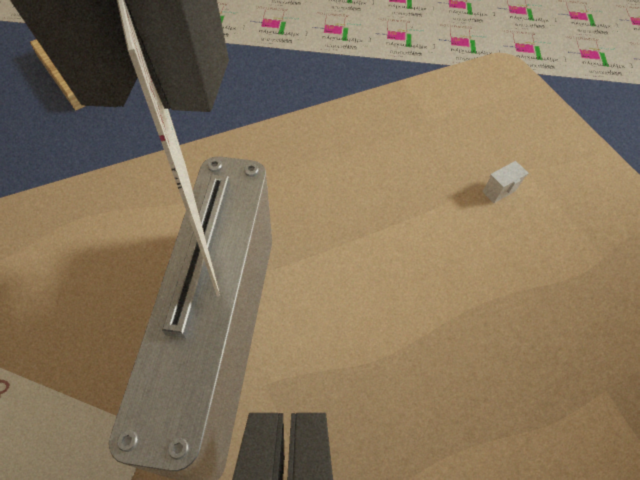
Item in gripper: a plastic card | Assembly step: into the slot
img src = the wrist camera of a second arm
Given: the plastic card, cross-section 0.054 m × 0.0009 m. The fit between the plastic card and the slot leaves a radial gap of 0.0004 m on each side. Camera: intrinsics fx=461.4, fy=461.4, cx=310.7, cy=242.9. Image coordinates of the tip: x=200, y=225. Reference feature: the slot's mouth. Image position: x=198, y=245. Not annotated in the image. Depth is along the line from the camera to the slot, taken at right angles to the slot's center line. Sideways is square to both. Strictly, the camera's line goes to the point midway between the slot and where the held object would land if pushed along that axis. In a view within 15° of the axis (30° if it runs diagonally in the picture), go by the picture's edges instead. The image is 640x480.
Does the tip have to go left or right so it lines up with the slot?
Left
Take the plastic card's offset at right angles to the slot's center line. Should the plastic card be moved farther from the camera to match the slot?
No
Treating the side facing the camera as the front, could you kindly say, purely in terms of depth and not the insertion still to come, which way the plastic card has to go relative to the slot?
Toward the front
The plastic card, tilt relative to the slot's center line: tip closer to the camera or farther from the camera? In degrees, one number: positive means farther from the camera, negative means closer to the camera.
0
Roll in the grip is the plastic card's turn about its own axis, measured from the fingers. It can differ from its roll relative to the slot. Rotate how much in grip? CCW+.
-27°
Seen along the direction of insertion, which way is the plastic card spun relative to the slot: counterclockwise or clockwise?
It's spun counterclockwise.
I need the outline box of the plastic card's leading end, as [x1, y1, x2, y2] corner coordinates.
[183, 168, 219, 292]
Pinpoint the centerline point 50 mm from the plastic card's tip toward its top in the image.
x=162, y=111
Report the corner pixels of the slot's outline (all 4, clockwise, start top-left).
x=215, y=180, x=220, y=181, x=177, y=322, x=171, y=321
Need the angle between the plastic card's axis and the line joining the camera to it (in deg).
35°
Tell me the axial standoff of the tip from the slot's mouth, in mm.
1.1 mm
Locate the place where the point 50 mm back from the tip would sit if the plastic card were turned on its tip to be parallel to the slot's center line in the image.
x=162, y=111
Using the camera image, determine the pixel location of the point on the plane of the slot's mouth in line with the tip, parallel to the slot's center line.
x=200, y=227
